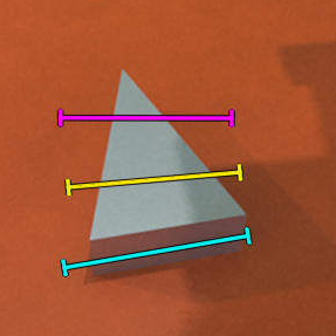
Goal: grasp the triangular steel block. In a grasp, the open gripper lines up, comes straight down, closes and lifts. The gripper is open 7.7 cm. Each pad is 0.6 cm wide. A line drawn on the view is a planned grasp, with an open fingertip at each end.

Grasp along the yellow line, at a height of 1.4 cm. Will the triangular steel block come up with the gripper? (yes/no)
yes
